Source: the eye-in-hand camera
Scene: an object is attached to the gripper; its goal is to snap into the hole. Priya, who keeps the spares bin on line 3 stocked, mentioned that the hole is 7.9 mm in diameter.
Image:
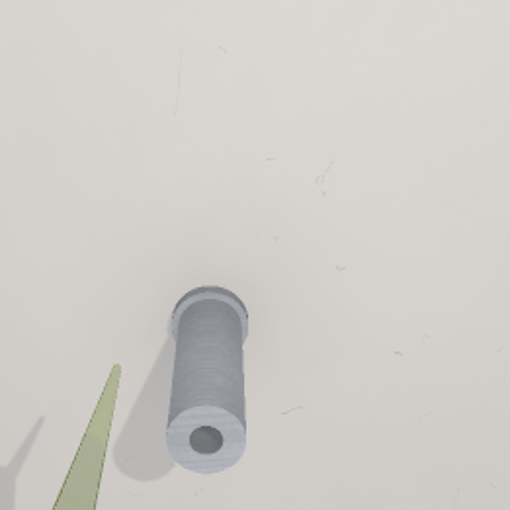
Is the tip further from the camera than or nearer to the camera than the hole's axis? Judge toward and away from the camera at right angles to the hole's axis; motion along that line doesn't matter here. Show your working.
Tip at [117, 367], hole at [206, 440]
Gap along the axis ≈ 35.3 mm
Pushed straight in, it lands at [137, 281]
Its miss has a component of 151.1 px nearer to the camera
Scale that way ≈ 3.94 px/mm
Offset = 151.1 / 3.94 = 38.4 mm
Answer: Nearer

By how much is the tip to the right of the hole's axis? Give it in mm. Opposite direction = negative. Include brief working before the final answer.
Tip at [117, 367], hole at [206, 440]
Gap along the axis ≈ 35.3 mm
Pushed straight in, it lands at [137, 281]
Its miss has a component of 85.9 px to the left
Scale that way ≈ 4.51 px/mm
Offset = 85.9 / 4.51 = 19.0 mm
Answer: -19.0

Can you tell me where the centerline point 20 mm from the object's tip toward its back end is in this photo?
[97, 434]

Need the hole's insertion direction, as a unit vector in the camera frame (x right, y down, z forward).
[0.01, -0.34, 0.94]

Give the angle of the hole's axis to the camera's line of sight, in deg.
36°
